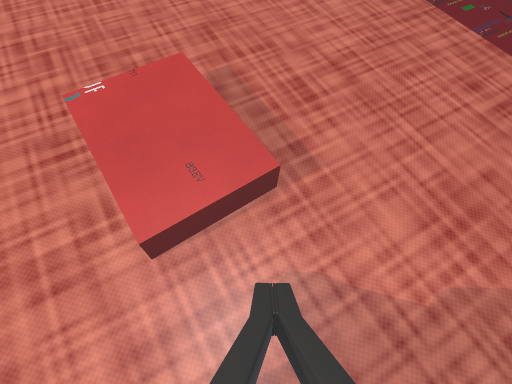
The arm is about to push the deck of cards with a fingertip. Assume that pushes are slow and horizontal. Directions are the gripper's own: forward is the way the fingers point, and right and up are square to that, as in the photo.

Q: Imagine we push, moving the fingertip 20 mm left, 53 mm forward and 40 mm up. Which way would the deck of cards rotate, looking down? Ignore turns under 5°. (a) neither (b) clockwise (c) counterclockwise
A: c
